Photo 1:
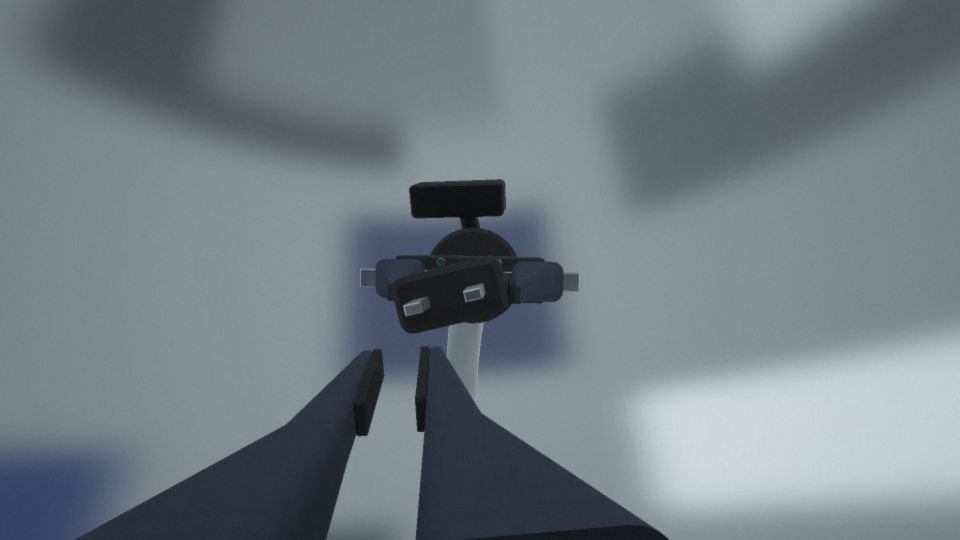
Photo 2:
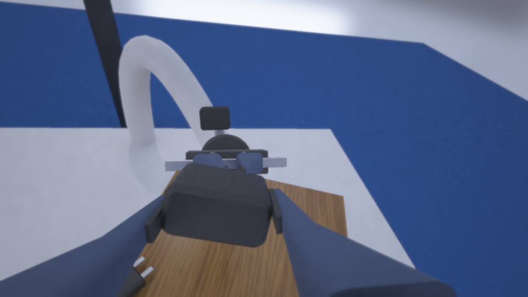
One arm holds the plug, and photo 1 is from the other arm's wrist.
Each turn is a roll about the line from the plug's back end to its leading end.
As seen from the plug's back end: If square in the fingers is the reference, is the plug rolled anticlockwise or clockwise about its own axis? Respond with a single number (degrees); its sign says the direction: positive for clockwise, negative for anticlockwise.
15
